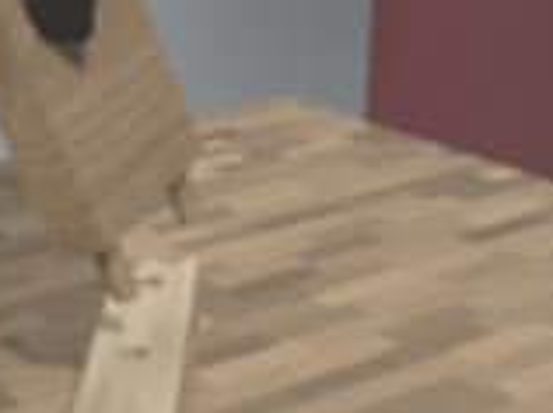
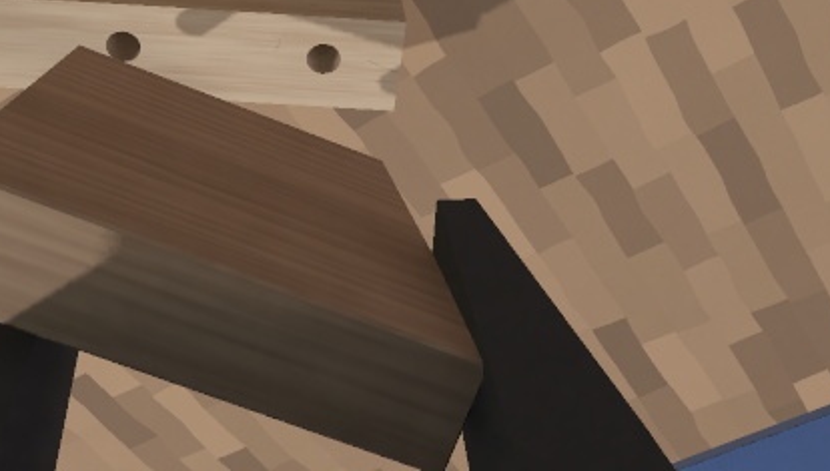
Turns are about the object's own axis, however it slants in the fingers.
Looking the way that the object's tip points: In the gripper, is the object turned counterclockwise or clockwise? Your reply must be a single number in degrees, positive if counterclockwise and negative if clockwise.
-23

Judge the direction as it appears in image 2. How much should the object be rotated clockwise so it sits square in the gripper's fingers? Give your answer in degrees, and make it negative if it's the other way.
-23

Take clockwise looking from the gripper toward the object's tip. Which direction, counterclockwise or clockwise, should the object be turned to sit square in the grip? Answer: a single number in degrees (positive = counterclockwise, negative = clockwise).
23
